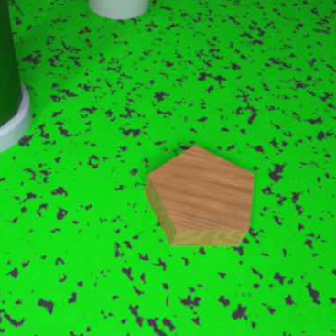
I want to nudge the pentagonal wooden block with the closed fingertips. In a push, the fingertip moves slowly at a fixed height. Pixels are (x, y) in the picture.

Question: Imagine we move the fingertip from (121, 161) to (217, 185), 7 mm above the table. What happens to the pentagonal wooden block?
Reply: It slides, and turns clockwise by about 30° (seen from above).
